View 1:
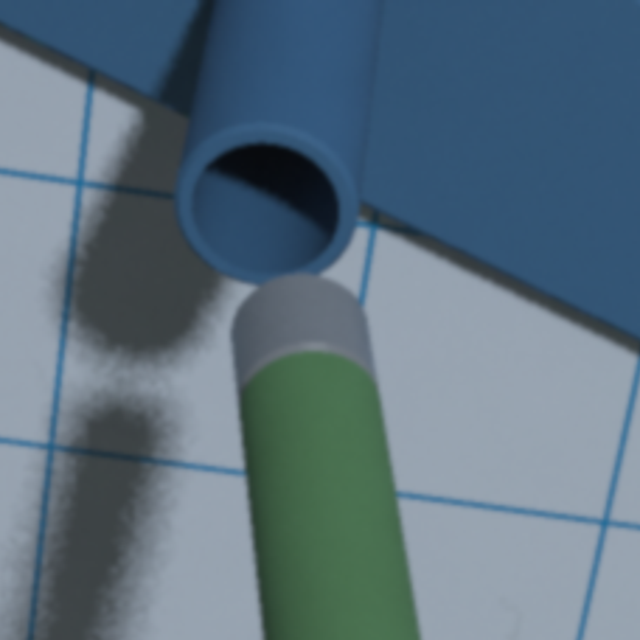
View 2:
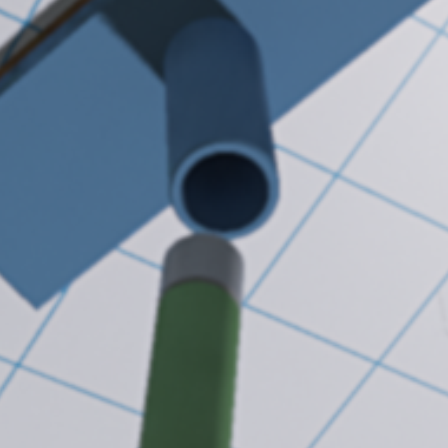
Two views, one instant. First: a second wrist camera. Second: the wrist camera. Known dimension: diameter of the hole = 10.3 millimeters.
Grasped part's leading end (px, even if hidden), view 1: [298, 324]
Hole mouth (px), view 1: [265, 209]
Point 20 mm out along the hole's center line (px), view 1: [240, 363]
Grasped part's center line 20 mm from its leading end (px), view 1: [323, 505]
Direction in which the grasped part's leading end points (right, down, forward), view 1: [-0.12, -0.66, 0.74]
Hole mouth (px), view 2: [224, 192]
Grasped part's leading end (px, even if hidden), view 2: [204, 262]
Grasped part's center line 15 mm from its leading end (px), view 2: [195, 347]
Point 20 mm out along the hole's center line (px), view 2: [232, 278]
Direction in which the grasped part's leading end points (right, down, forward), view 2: [0.07, -0.70, 0.71]
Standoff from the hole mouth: 12.3 mm
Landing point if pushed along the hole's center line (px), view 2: [200, 210]
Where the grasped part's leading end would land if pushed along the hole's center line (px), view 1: [311, 232]
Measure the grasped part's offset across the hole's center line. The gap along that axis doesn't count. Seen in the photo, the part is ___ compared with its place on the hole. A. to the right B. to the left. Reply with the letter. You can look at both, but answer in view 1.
A
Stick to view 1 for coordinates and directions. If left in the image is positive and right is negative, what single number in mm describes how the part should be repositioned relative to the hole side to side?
+3.4 mm
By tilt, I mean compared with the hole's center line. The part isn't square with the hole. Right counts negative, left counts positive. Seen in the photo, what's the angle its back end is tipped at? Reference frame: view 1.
-8.8°
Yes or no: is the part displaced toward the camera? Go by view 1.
No
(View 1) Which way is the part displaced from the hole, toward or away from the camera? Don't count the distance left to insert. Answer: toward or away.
away
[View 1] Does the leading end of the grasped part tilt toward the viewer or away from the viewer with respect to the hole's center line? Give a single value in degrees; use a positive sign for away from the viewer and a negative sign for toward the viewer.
-0.9
